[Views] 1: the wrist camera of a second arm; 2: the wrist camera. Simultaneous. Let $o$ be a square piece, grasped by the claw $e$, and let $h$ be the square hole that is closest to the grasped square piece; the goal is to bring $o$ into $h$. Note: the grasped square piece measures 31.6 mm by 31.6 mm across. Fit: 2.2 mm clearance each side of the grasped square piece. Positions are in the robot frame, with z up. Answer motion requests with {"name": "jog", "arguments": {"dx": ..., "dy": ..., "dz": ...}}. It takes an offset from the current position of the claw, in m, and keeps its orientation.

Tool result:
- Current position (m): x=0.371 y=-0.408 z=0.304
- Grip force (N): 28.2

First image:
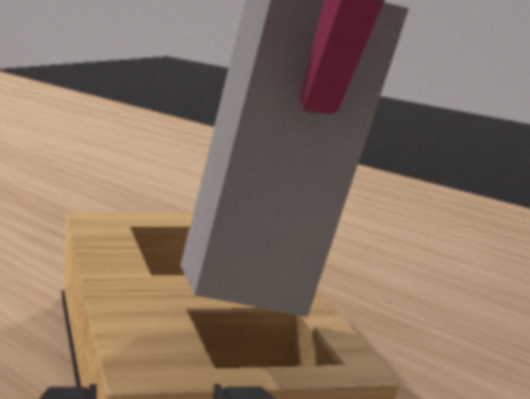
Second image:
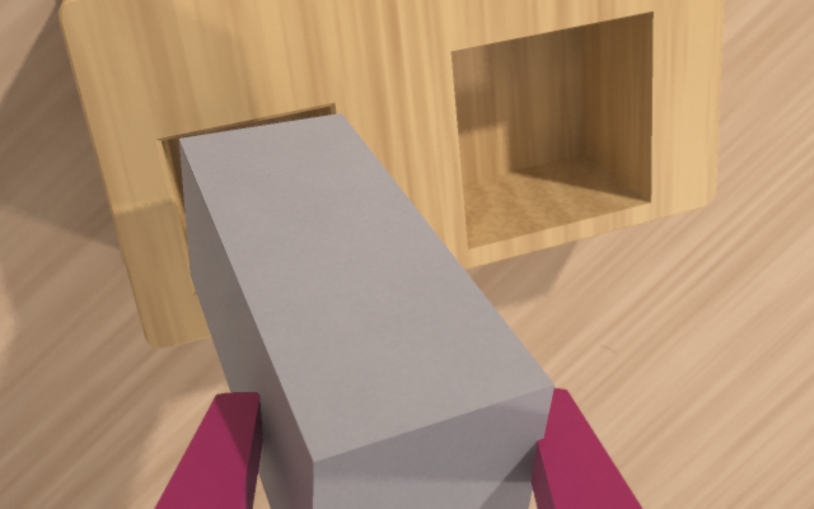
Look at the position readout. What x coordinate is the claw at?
0.371

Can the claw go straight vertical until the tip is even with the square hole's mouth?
{"name": "jog", "arguments": {"dx": 0.000, "dy": 0.000, "dz": -0.015}}
